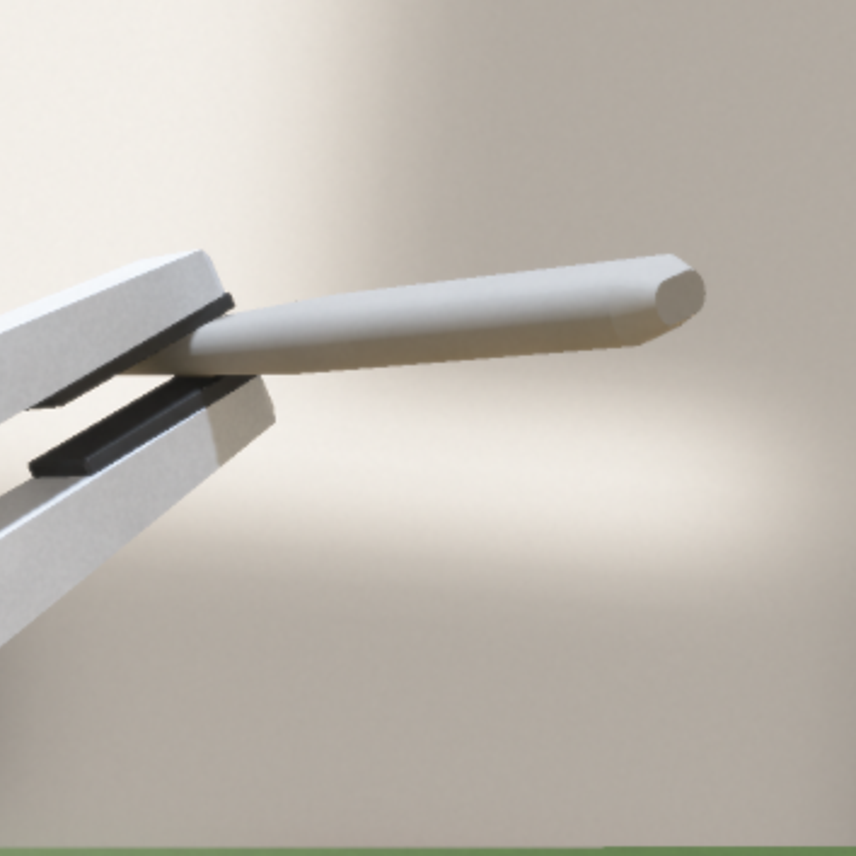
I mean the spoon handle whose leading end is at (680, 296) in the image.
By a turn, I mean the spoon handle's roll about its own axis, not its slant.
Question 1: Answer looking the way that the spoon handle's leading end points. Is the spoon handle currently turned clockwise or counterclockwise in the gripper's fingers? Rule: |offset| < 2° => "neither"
counterclockwise
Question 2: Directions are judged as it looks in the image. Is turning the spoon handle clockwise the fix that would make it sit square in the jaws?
no
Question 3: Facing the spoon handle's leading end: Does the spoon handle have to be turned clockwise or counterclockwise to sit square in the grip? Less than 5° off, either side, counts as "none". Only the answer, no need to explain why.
counterclockwise
